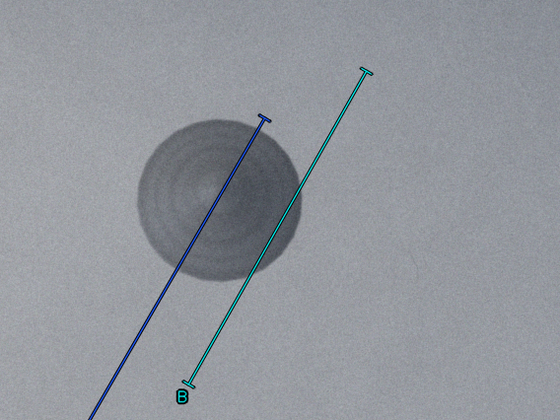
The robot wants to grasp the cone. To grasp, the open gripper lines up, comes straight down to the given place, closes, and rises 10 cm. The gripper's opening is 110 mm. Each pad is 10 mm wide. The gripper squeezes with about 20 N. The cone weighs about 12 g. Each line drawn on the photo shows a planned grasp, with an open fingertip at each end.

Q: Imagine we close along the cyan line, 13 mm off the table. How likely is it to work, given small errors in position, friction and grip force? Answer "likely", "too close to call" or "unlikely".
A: unlikely
